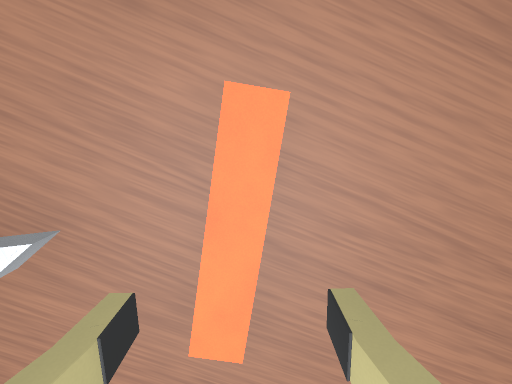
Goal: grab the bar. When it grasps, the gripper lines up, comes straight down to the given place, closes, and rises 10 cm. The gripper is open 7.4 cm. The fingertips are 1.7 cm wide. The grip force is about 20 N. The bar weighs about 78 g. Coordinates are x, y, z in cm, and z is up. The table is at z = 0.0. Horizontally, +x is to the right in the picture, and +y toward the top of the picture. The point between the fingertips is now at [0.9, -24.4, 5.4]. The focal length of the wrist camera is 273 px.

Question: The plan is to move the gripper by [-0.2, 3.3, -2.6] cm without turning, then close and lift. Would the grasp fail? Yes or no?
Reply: Yes

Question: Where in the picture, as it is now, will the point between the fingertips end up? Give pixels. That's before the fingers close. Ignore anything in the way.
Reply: [231, 211]

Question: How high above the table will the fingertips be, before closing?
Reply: 2.9 cm
